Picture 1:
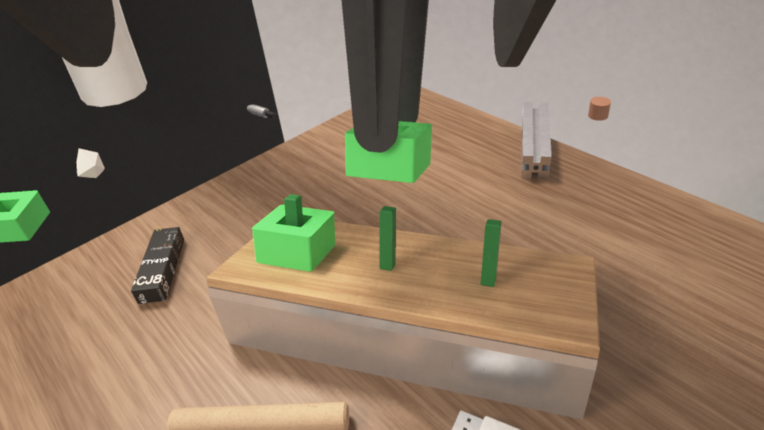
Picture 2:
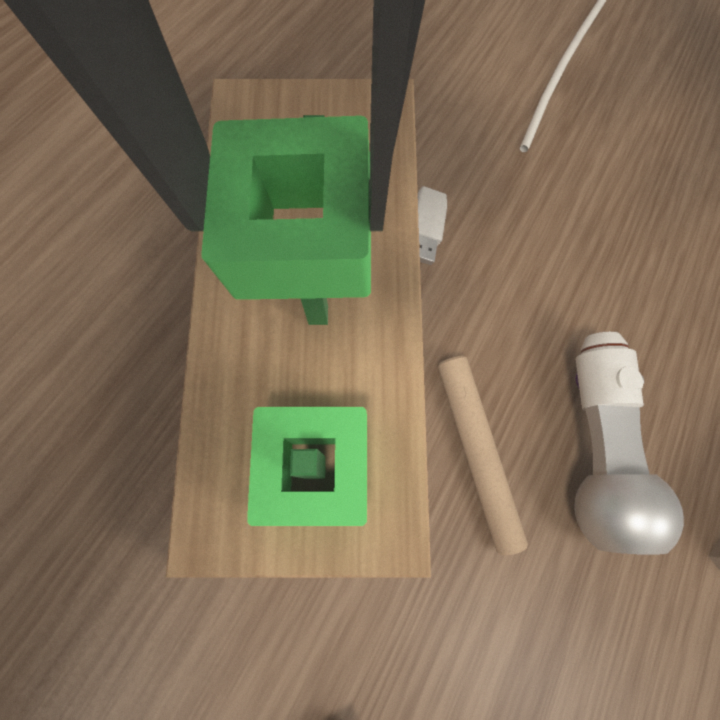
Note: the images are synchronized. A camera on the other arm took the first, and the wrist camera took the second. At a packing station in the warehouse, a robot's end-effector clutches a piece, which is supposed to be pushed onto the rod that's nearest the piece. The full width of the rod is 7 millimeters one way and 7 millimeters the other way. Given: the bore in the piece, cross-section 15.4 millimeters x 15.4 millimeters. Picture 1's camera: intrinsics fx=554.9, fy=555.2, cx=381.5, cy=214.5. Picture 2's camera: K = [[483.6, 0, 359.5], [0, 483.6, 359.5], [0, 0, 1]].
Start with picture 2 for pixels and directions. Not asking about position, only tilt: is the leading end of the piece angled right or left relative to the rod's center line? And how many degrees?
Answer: right, 3°
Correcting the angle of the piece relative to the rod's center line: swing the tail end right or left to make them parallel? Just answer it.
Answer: right
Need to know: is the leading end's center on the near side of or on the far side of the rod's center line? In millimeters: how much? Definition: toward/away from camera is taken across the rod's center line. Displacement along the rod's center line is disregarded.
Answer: far side, 1 mm
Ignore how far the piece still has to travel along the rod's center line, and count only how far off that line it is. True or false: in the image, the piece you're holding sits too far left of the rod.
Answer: False
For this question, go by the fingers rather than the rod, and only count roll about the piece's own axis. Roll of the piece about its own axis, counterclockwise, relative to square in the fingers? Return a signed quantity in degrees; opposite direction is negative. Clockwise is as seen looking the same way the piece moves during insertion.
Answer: 0
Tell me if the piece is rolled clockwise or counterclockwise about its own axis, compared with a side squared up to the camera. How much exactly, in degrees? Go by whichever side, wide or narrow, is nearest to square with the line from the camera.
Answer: clockwise, 18°
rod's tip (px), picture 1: (387,208)
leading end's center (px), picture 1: (389,169)
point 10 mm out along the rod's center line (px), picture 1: (387,190)
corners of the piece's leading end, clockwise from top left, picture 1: (344,176), (368,157), (431,163), (414,183)
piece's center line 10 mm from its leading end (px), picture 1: (389,149)
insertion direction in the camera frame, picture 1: [0.00, 0.91, 0.41]
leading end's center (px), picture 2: (303,235)
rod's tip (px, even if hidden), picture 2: (308,275)
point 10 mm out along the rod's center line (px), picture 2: (305,260)
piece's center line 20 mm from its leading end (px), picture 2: (287,188)
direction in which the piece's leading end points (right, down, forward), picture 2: [0.05, 0.25, 0.97]
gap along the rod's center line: 21 mm
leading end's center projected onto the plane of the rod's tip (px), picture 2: (311,272)
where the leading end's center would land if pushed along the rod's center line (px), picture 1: (389,209)
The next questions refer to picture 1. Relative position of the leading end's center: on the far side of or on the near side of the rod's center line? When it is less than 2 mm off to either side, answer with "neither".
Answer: neither
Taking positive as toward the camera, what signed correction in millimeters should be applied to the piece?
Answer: -1 mm
